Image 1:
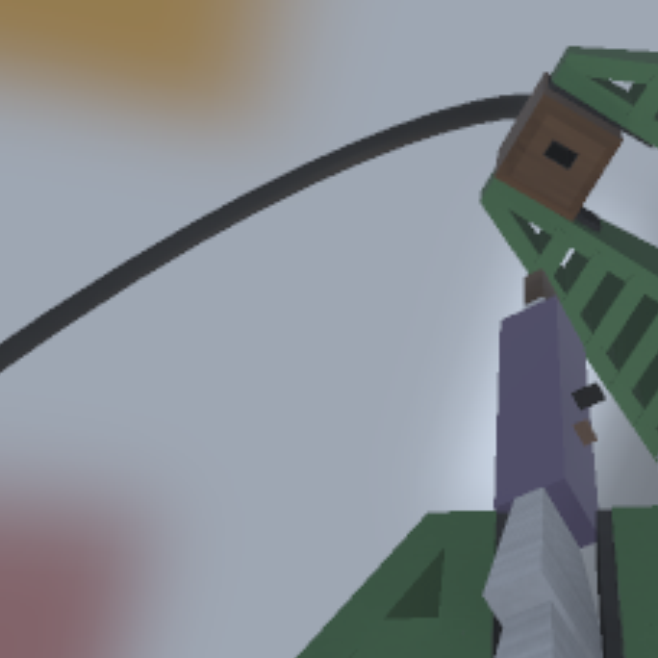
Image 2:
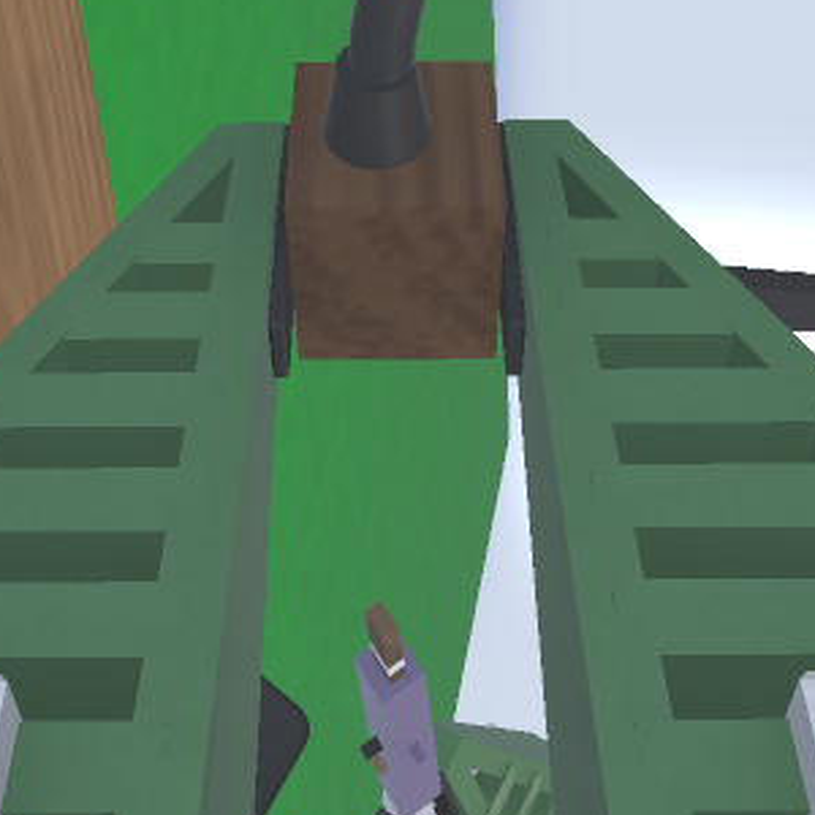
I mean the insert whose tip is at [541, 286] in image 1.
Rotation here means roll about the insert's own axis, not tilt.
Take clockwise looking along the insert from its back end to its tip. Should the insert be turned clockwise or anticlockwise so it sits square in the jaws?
clockwise
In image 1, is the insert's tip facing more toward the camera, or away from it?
away
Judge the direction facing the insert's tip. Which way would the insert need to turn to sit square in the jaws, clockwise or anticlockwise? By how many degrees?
anticlockwise, 25 deg
